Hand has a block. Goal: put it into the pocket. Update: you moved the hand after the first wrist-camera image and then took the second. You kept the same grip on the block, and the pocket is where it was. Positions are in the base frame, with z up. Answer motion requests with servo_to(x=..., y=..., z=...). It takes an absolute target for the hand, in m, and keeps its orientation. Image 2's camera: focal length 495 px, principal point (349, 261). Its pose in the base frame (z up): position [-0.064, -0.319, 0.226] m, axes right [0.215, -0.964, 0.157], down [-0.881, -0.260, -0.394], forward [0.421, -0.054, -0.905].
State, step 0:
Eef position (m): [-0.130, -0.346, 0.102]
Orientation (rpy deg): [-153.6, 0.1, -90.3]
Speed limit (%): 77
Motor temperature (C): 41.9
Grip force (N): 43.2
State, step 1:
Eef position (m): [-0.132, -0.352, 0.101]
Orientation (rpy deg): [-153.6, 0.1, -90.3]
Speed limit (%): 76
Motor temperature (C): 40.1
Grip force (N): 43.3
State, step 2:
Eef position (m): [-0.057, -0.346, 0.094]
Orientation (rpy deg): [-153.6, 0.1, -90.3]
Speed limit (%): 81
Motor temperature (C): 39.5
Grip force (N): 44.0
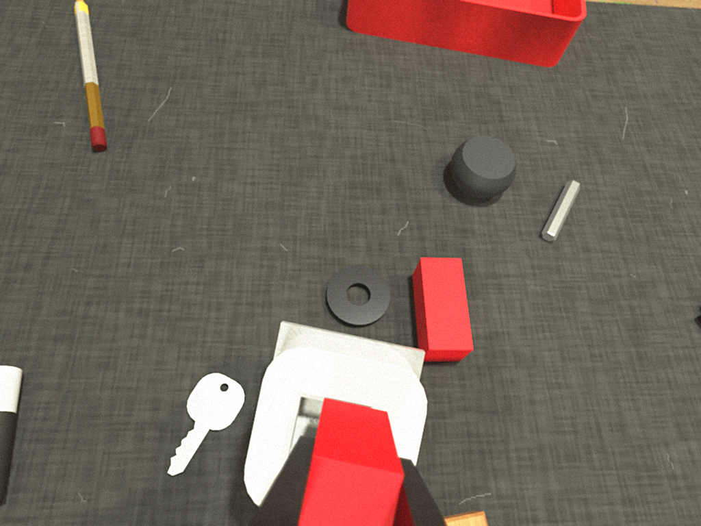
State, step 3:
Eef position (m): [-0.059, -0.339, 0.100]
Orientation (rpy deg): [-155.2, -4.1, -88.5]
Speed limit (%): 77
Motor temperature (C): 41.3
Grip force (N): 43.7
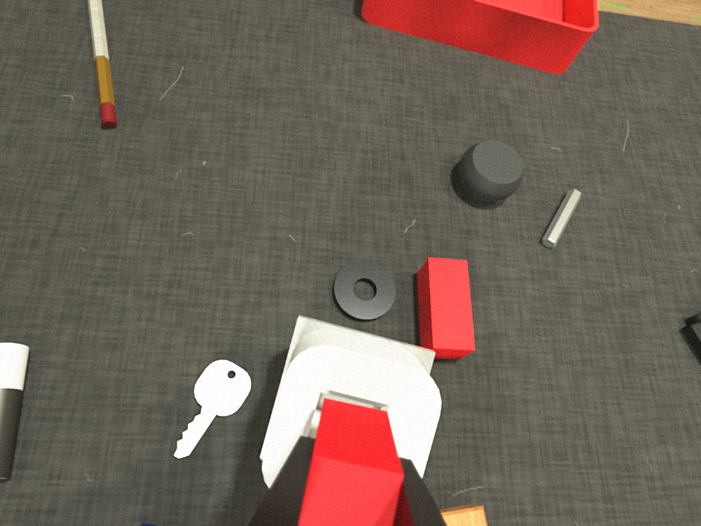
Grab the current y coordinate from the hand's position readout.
-0.339

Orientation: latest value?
[-155.2, -4.1, -88.5]

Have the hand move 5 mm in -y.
servo_to(x=-0.059, y=-0.344, z=0.100)

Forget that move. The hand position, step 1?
[-0.132, -0.352, 0.101]
